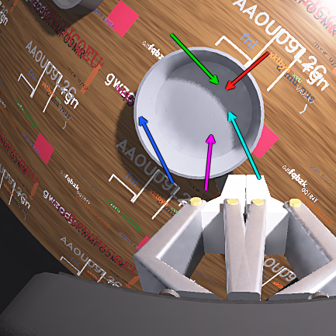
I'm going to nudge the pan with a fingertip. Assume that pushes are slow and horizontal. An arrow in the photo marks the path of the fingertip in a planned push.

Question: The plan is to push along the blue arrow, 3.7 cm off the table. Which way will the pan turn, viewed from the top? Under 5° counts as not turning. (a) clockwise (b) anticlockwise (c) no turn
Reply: a
